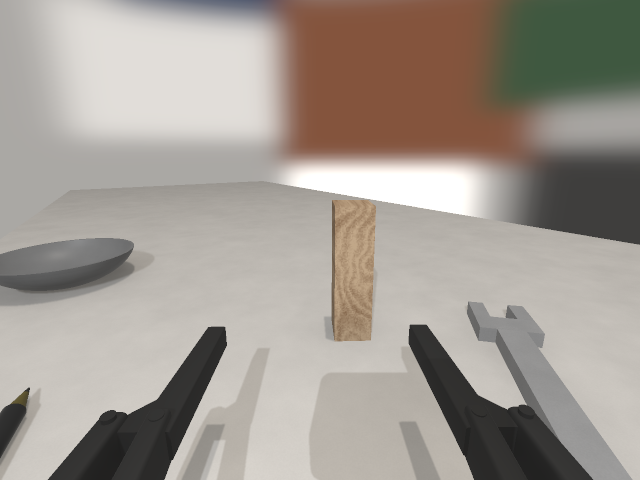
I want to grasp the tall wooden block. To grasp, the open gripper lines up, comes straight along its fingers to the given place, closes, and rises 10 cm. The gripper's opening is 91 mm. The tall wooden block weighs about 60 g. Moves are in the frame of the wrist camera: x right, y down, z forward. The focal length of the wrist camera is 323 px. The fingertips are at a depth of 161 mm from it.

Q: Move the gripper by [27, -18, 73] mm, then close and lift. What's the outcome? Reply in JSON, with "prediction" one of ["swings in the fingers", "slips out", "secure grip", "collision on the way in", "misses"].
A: {"prediction": "misses"}

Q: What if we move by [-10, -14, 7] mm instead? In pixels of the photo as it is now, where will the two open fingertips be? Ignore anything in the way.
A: [211, 305] and [386, 303]

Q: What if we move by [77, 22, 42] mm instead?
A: [368, 351] and [512, 349]

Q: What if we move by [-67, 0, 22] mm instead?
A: [118, 324] and [279, 323]

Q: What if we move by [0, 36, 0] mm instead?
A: [226, 408] and [408, 406]
